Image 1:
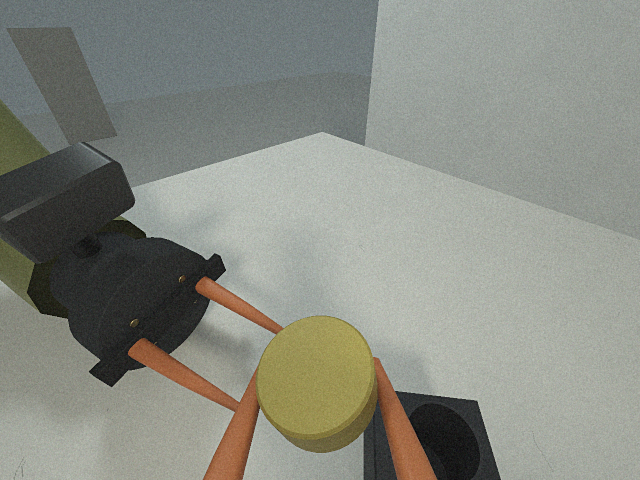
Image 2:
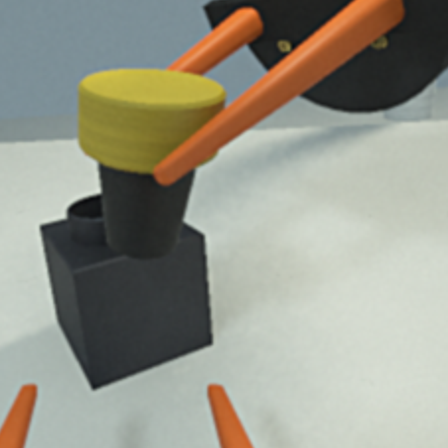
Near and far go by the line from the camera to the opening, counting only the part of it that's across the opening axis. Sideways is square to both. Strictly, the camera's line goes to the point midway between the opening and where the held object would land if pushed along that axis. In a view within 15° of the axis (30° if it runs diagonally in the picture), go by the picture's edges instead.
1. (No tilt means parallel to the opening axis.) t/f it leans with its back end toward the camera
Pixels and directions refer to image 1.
true
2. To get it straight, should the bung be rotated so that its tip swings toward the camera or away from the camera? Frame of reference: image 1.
Toward the camera
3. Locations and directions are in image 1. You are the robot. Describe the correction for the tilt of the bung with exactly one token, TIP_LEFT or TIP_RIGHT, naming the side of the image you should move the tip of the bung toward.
TIP_LEFT
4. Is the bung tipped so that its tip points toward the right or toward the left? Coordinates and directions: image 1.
Its tip points toward the right.
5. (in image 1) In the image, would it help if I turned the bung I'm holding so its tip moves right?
No
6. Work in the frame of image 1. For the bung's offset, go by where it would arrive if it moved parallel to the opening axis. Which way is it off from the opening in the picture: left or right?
Left
